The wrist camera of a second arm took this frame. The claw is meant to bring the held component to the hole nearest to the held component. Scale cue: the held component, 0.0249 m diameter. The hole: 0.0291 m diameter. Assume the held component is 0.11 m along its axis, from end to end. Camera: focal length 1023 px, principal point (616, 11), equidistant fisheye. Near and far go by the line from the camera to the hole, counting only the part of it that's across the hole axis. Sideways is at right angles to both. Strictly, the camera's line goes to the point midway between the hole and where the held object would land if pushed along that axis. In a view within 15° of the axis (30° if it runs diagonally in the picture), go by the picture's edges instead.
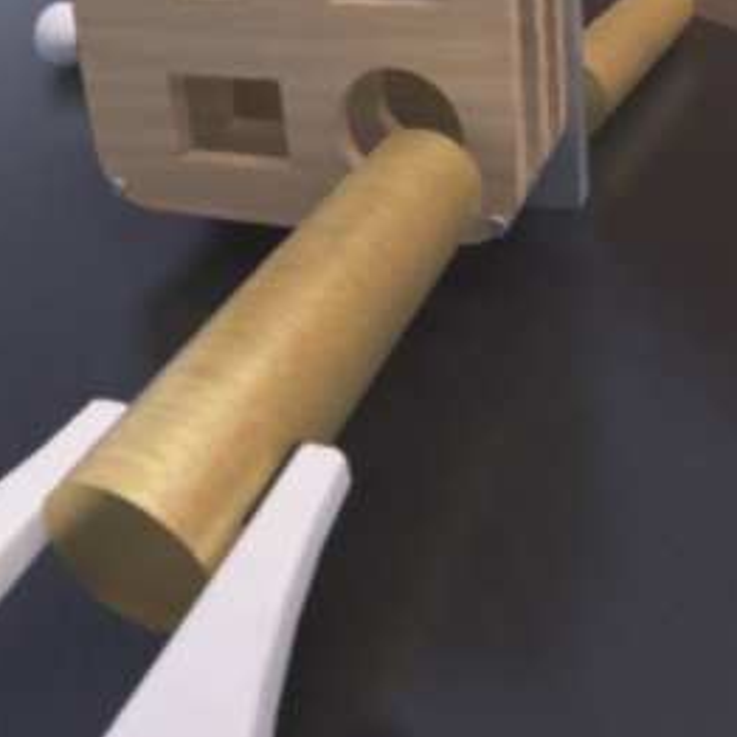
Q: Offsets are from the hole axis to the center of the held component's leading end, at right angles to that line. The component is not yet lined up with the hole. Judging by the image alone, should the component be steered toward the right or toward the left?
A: Toward the left

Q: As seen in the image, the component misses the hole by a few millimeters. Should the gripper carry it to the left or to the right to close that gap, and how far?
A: To the left, 11 mm

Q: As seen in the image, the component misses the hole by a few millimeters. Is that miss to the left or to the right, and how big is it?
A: To the right, 11 mm
